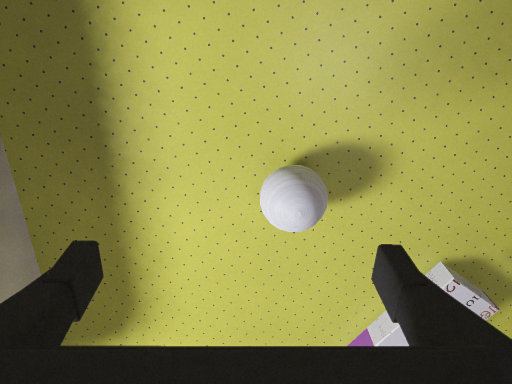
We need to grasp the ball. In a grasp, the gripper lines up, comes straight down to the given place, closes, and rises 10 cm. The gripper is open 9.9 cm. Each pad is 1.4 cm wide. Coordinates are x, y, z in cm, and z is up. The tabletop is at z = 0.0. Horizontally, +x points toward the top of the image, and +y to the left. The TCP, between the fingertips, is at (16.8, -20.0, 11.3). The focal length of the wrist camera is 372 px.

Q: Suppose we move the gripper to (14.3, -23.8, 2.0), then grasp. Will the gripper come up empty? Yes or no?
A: No

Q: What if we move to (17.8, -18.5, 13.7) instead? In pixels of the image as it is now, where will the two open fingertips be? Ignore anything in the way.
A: (13, 280) and (353, 283)

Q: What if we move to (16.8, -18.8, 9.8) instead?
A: (84, 237) and (333, 240)
